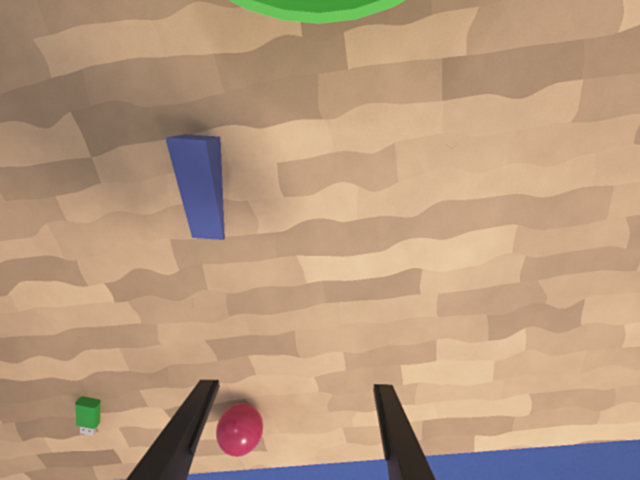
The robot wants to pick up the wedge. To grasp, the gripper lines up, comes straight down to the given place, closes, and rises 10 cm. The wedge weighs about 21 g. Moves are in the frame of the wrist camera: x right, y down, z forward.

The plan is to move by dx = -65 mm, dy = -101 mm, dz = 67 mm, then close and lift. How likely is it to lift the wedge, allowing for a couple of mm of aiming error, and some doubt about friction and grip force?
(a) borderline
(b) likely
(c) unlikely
b

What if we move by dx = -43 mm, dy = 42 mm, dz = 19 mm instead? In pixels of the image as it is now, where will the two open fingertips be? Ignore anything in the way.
(144, 450) and (278, 453)

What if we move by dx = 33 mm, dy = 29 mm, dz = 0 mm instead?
(295, 449) and (449, 454)
